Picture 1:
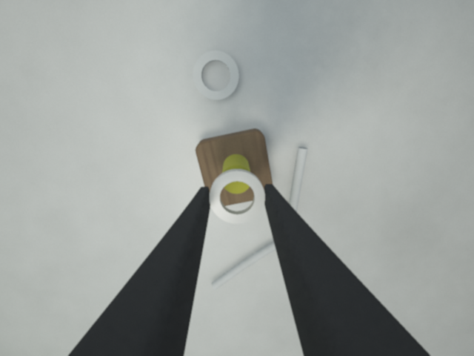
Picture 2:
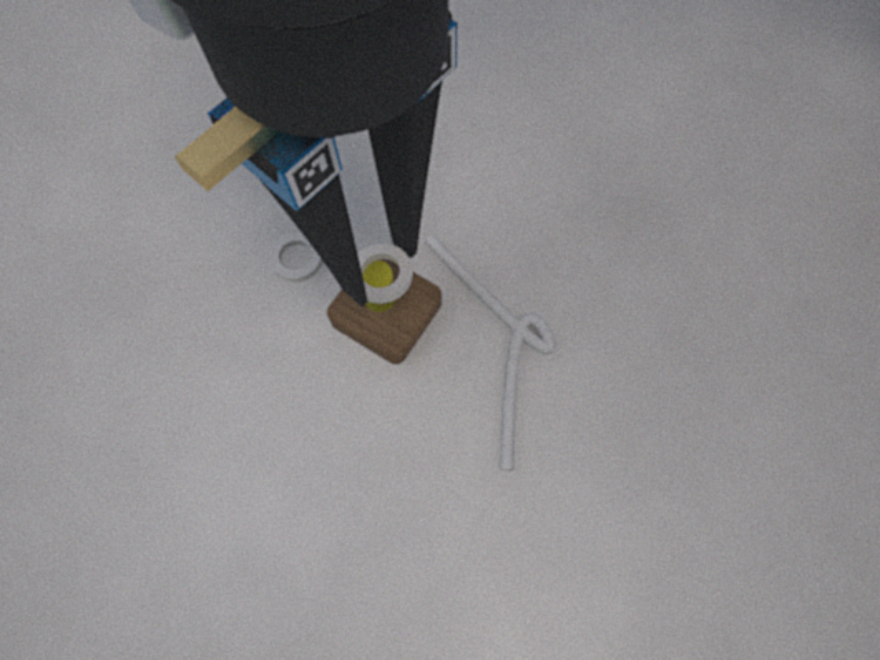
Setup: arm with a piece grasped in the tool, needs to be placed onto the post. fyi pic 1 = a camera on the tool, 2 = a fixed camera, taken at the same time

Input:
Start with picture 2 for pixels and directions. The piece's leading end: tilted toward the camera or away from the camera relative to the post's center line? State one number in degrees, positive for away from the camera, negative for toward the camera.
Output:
-3.1

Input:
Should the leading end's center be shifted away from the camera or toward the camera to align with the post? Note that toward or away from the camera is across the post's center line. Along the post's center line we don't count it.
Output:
Away

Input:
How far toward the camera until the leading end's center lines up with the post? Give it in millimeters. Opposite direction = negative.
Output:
-4.5
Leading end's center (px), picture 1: [237, 195]
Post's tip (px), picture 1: [236, 179]
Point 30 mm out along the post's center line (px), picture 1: [237, 204]
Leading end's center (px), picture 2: [382, 275]
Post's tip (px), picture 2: [374, 275]
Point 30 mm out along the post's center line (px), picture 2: [367, 242]
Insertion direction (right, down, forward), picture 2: [0.01, 0.35, 0.94]
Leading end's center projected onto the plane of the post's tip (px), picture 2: [383, 282]
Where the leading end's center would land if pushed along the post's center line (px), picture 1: [236, 189]
